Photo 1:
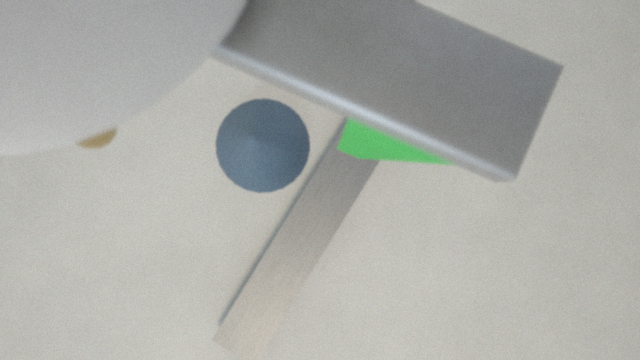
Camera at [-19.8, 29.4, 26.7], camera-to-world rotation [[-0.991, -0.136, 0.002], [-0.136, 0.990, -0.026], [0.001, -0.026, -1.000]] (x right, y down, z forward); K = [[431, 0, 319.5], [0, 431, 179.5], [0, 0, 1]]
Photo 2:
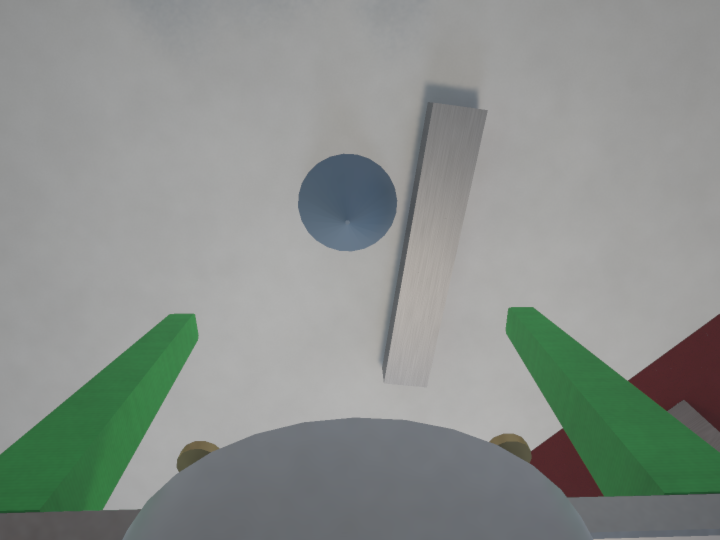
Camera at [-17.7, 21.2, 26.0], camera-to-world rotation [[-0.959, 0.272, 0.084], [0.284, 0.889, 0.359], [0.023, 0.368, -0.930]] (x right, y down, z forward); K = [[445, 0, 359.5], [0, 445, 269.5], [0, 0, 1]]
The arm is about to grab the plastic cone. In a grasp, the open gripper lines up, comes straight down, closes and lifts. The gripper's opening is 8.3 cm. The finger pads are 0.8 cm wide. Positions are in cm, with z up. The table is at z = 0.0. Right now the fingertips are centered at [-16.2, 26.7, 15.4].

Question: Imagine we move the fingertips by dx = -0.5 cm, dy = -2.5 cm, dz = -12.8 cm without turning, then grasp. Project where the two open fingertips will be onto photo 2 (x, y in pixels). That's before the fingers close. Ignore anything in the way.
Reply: [265, 161] and [426, 159]

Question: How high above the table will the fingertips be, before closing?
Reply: 2.6 cm

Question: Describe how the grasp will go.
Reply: The fingers miss it, and close on air.

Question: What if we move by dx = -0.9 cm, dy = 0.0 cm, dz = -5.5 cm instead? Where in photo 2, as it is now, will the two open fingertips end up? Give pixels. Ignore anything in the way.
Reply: [265, 249] and [483, 245]

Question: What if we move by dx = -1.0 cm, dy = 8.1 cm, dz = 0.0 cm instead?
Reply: [328, 524] and [577, 517]

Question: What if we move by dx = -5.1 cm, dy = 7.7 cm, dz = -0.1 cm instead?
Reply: [444, 486] and [700, 479]

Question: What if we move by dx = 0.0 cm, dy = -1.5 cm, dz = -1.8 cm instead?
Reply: [195, 253] and [478, 248]
